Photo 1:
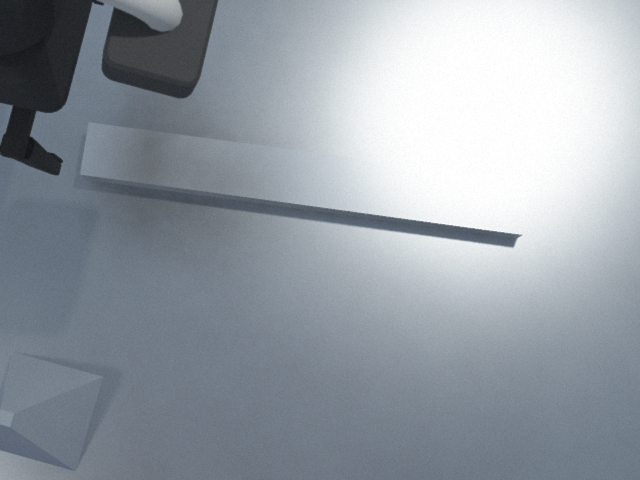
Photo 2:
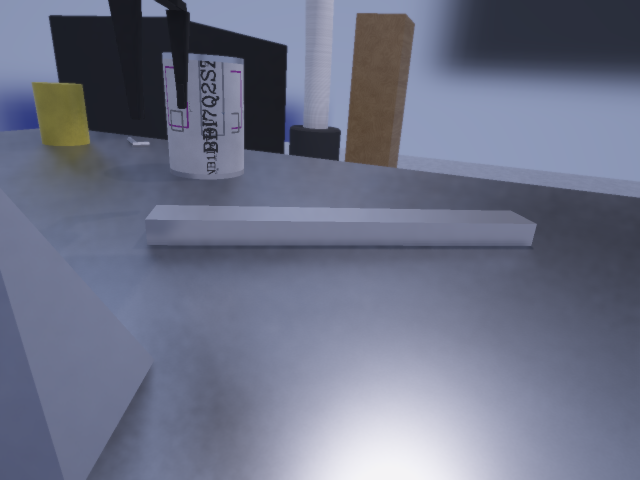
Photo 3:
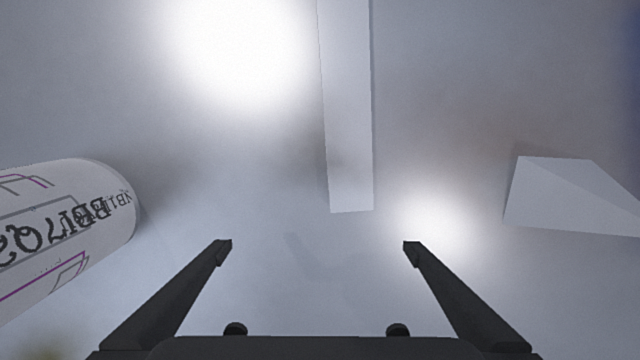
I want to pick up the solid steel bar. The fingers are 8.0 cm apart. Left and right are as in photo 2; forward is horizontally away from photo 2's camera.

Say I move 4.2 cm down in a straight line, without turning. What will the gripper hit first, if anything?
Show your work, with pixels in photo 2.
Path of the gripper's tip: (163, 112) to (168, 181)
Height above the table: 7.1 cm to 2.9 cm
Nothing is in the way.
Answer: Nothing
